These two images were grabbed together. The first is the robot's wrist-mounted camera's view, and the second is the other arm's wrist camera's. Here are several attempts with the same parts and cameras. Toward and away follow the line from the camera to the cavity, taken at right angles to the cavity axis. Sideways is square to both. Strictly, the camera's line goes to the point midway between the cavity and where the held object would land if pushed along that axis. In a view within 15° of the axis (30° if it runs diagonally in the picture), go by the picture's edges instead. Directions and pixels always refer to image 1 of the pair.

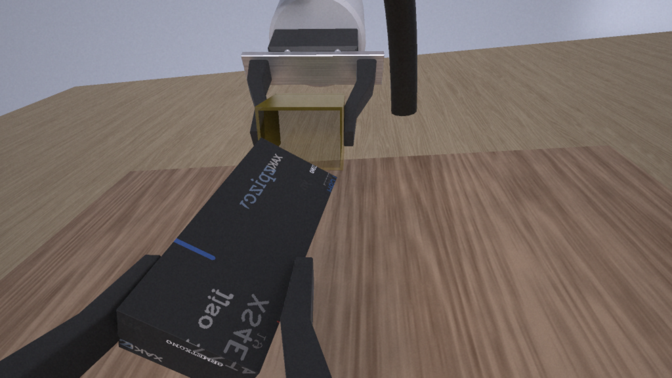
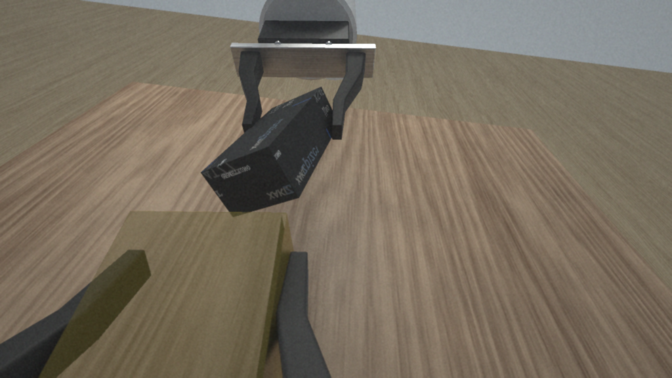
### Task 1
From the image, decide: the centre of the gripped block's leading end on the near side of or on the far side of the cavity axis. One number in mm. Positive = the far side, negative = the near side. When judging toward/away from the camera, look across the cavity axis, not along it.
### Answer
7.0

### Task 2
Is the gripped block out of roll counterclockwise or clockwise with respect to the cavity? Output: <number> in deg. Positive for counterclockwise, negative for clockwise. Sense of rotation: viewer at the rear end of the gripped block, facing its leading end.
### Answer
-27

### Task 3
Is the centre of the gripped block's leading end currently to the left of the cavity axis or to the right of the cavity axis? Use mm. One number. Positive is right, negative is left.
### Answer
3.4

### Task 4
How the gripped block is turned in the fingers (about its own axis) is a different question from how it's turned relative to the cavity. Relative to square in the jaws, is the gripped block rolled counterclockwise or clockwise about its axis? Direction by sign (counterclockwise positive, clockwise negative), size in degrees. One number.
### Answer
-26

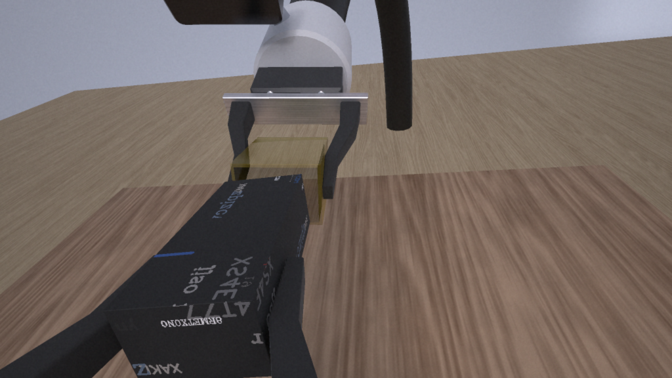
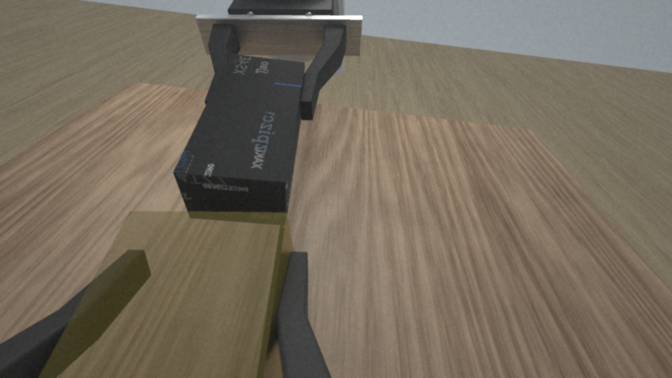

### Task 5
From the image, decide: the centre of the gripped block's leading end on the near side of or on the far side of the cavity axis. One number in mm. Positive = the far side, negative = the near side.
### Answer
-2.4

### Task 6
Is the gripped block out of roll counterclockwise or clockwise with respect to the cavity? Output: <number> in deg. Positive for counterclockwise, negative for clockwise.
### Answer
7

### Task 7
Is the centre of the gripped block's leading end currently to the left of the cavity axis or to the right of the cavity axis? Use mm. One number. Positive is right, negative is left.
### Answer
-2.4

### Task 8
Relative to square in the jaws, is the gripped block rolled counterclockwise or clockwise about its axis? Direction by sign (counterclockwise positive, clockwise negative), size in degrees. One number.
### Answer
7

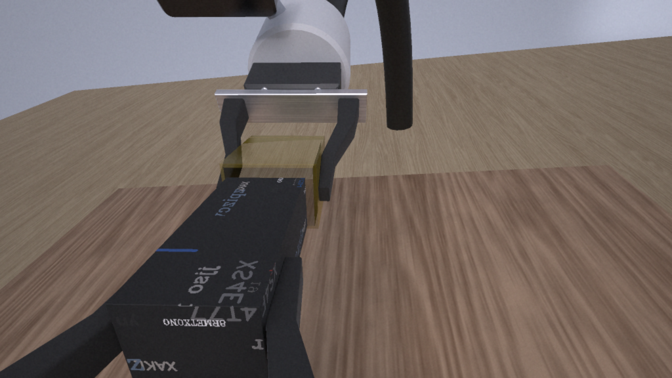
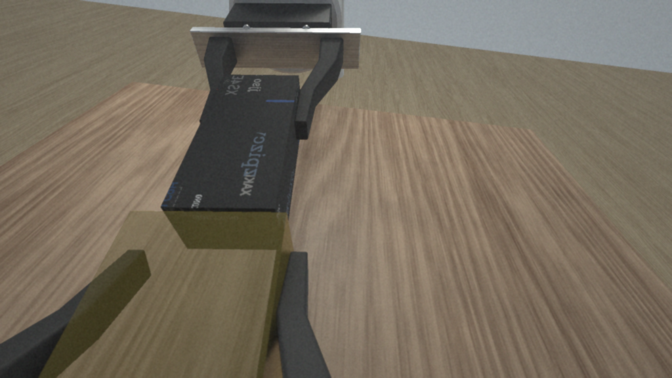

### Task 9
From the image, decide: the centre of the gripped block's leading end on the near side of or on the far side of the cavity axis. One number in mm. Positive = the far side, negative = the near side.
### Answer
0.0

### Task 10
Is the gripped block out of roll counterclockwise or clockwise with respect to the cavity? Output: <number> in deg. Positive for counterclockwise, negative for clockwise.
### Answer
0

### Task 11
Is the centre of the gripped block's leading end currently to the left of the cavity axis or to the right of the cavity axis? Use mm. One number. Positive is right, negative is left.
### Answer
0.0

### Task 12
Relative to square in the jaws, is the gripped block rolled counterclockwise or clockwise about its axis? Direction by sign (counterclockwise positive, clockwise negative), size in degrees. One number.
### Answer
0

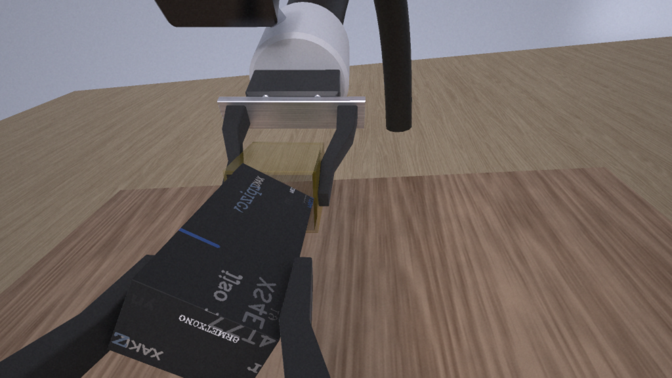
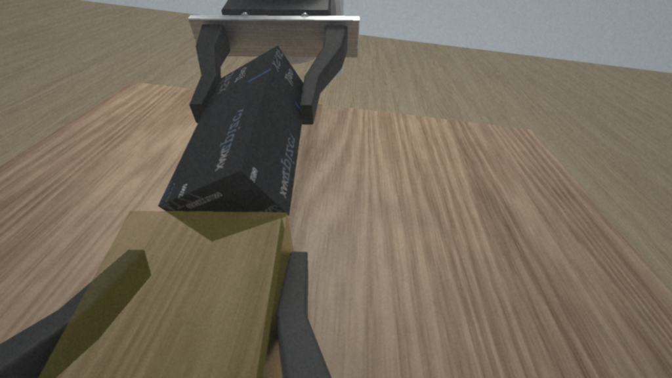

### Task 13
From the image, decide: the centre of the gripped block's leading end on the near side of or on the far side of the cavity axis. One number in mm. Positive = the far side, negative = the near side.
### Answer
-4.7

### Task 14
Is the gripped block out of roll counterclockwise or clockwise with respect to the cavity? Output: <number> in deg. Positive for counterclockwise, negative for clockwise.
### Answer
-29

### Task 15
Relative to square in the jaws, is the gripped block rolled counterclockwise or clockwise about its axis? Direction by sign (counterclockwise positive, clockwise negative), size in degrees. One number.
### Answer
-29

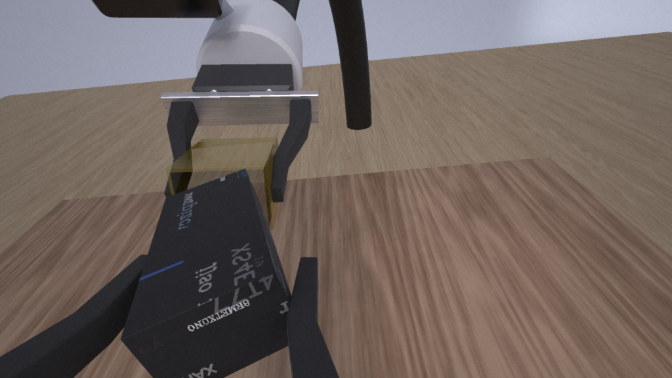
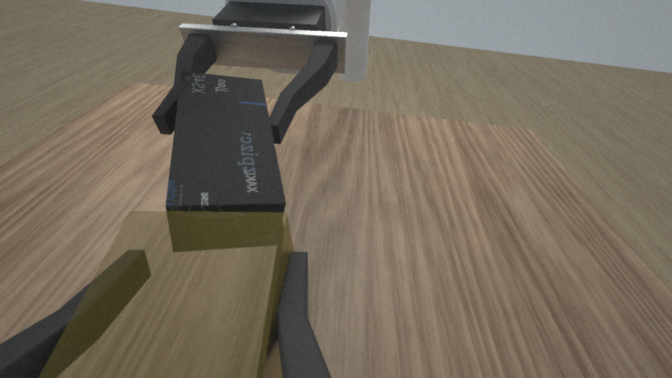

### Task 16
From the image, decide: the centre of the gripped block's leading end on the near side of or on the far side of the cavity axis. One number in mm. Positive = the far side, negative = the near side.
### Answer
-0.1

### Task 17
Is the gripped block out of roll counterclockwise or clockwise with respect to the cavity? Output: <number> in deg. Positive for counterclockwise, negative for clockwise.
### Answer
15

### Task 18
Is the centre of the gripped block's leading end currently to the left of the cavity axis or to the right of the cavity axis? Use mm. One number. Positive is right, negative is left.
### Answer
-0.5

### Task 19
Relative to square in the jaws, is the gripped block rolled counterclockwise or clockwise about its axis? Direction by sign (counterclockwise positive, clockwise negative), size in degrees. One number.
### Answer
15
